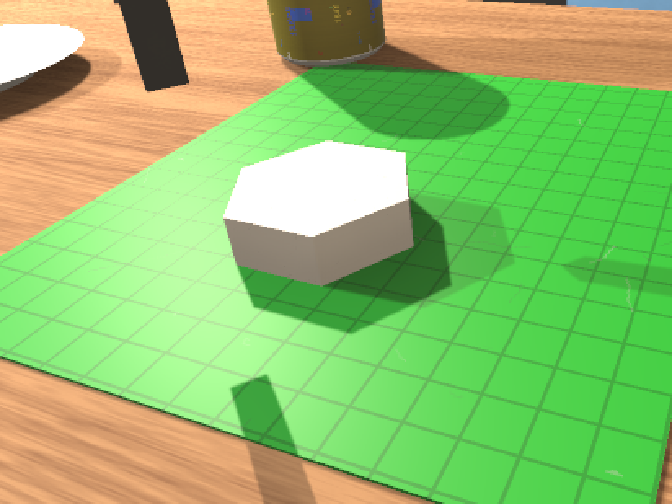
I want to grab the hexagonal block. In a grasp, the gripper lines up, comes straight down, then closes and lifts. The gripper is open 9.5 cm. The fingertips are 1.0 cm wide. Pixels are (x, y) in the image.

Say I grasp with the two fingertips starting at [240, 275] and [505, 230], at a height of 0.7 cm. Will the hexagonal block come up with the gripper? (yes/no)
no
